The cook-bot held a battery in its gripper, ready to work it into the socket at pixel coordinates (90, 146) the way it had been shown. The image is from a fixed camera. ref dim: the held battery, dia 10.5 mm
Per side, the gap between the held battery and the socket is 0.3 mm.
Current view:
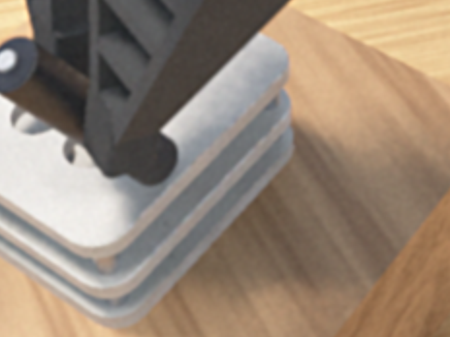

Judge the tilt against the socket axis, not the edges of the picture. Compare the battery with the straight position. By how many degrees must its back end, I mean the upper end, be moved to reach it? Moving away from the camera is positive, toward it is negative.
+7°
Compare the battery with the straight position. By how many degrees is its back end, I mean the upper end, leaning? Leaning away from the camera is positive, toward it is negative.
-7°
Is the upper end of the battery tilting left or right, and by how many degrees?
Left, 28 degrees
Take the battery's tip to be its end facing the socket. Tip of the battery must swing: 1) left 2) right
1
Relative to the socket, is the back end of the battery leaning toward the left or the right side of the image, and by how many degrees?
Toward the left side, 28 degrees
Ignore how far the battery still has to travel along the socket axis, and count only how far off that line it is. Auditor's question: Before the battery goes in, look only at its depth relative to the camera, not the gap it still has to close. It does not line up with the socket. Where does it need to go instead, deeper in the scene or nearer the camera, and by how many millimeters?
Deeper in the scene, 10.5 mm
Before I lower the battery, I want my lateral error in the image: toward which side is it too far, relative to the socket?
The right.
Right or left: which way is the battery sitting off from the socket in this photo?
right
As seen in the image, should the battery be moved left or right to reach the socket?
Left
